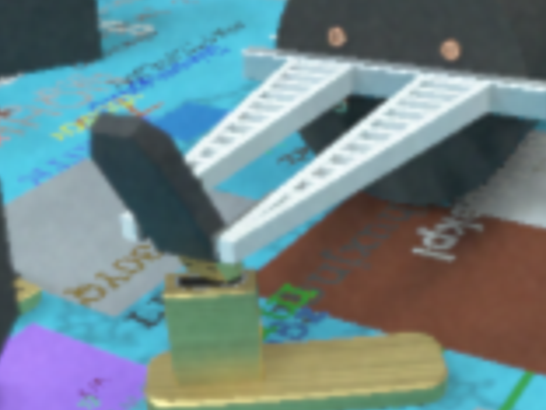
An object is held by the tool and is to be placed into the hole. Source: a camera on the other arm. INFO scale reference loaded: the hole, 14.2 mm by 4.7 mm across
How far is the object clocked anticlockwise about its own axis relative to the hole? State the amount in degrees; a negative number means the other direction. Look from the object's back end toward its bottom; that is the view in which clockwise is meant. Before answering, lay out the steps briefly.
Across its bottom, its midline runs from (208, 278) to (217, 260)
Matched to the hole, that would run from (213, 277) to (211, 260)
So it's rolled about 32° clockwise
Answer: -32
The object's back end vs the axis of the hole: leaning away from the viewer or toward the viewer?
toward
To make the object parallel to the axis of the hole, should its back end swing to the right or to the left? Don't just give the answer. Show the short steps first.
Bottom at (212, 269)
30 mm back along its center line: (151, 179)
If it were straight, that would be at (199, 135)
The difference has a component of 50.6 px to the left
At about 5.21 px/mm, that's 50.6 / 5.21 = 9.7 mm
Its back end leans asin(9.7 / 30) = 19° that way, so its bottom points to the right
Answer: right
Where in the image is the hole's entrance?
(210, 281)
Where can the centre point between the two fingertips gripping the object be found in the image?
(175, 240)
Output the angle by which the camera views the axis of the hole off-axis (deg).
60
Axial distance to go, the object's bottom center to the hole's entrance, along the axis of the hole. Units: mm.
3.2 mm
